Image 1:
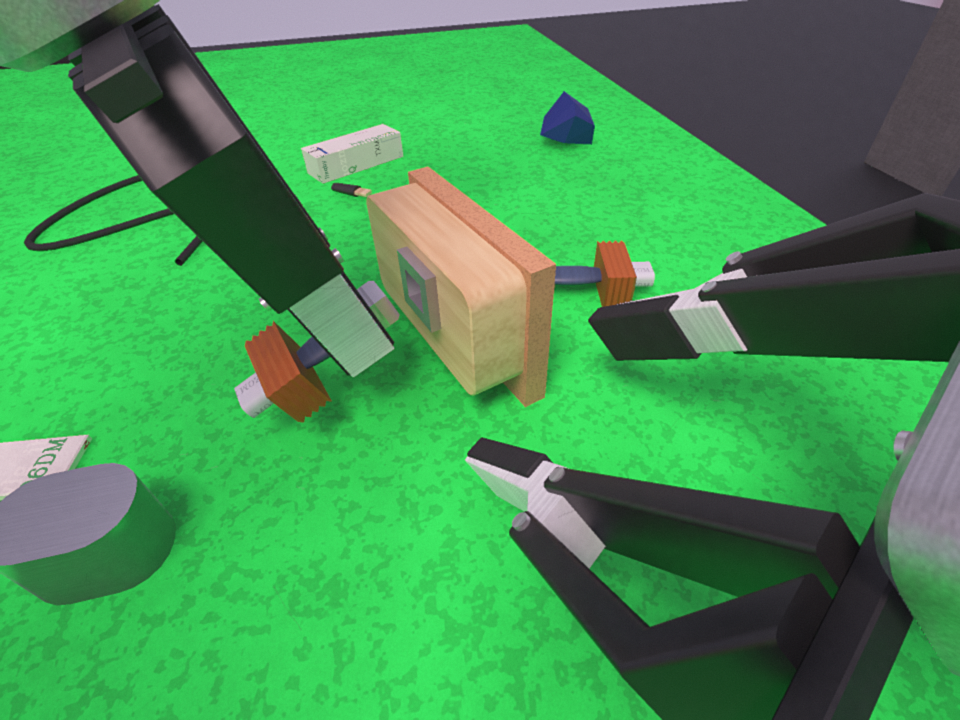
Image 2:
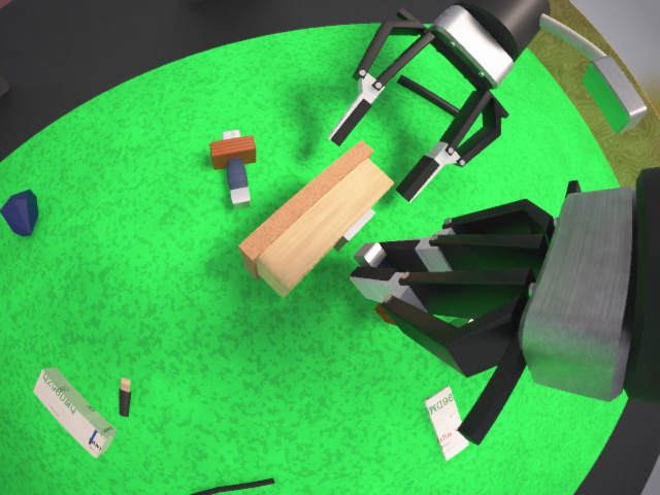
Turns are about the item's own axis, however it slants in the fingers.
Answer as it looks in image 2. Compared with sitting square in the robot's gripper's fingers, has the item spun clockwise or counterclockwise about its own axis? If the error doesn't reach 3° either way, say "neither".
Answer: neither
